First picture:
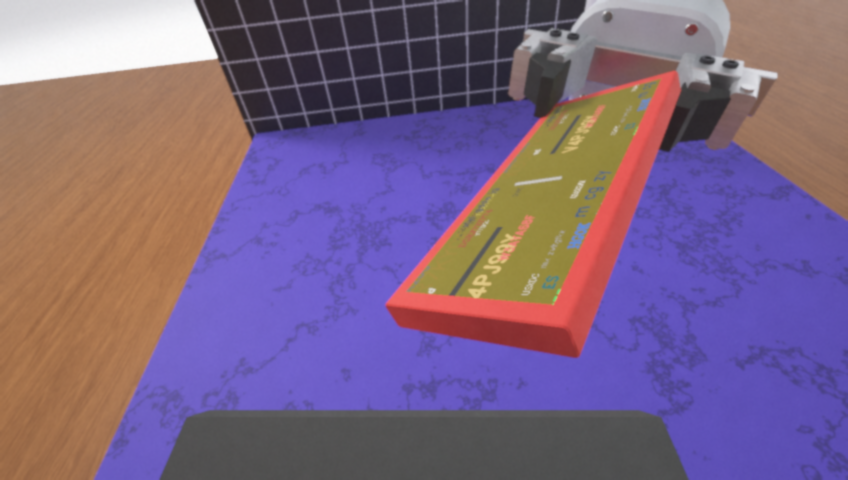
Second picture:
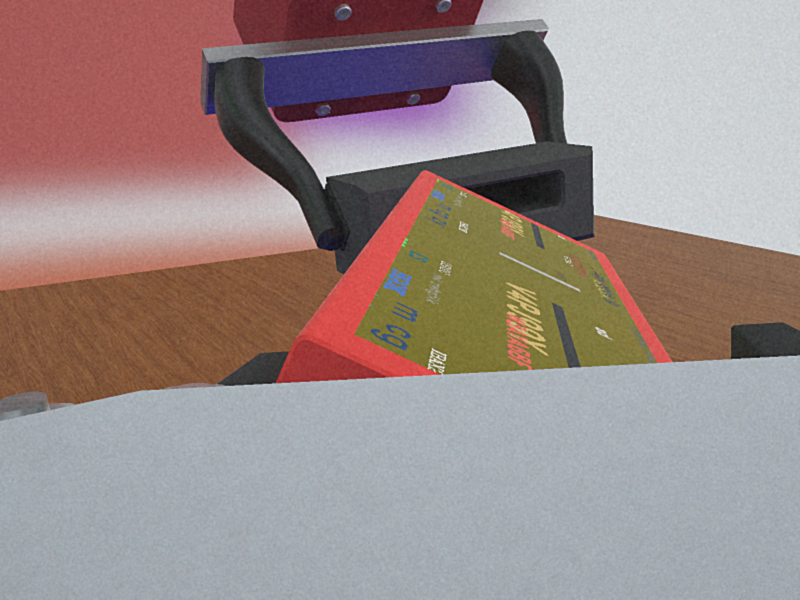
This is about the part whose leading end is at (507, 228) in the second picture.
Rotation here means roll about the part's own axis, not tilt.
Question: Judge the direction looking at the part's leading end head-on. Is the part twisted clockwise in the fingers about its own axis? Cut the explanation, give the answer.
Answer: No
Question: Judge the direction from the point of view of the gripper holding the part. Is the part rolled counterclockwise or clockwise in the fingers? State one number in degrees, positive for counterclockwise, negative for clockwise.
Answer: -30
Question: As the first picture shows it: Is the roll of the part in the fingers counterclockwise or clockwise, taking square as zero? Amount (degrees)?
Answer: Counterclockwise, 30 deg
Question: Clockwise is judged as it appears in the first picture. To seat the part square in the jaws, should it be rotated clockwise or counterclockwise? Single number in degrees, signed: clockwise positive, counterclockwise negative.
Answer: +30
